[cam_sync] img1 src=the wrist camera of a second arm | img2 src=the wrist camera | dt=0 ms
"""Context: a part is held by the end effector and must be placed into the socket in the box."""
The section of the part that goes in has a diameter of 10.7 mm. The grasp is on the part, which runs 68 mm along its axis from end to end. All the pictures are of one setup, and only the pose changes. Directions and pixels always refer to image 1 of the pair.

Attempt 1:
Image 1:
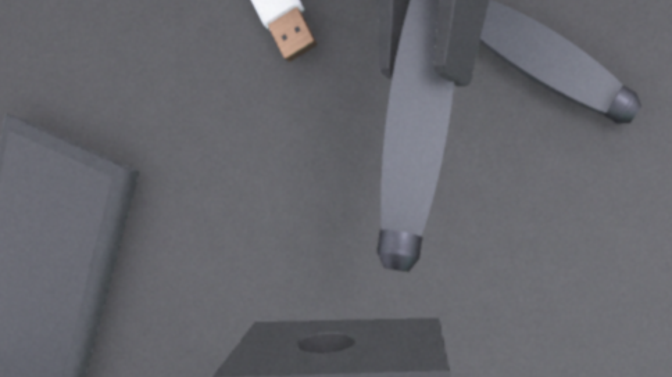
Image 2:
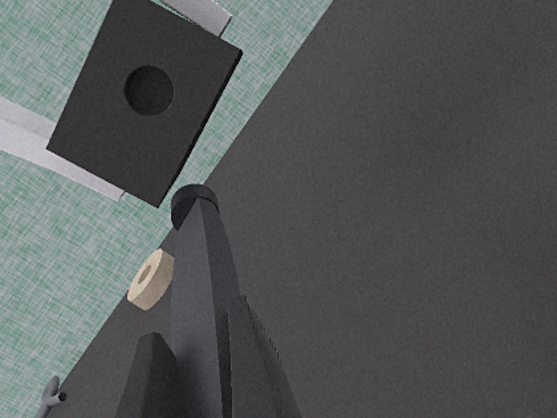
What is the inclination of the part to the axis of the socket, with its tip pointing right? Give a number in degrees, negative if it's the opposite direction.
-11
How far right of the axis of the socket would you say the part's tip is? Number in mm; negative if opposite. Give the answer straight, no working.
17
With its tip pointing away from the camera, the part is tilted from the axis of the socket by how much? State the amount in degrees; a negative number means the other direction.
-14
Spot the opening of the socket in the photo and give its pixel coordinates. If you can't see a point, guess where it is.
[326, 342]

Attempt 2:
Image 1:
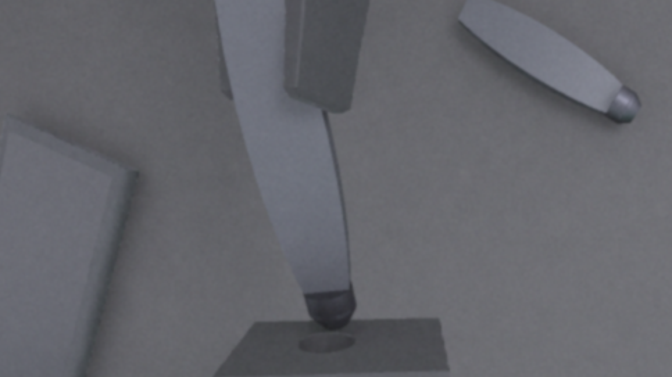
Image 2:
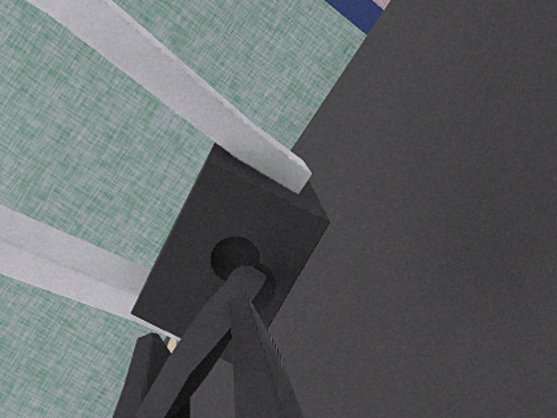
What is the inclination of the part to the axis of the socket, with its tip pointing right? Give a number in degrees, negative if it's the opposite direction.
8
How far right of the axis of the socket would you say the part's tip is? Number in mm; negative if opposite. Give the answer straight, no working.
3
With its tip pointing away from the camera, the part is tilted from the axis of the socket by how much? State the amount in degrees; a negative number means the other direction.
13
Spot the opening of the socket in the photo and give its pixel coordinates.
[326, 342]

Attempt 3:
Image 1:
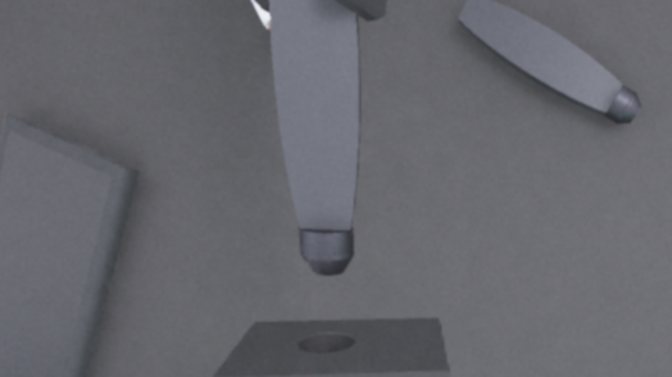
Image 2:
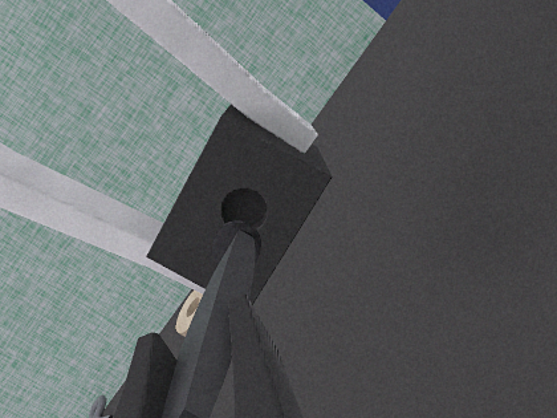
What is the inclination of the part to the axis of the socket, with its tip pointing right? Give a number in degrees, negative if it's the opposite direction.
-2
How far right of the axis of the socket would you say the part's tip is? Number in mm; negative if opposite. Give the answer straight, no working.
2
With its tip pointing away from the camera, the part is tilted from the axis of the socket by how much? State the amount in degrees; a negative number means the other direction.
2
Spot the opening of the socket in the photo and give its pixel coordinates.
[326, 342]
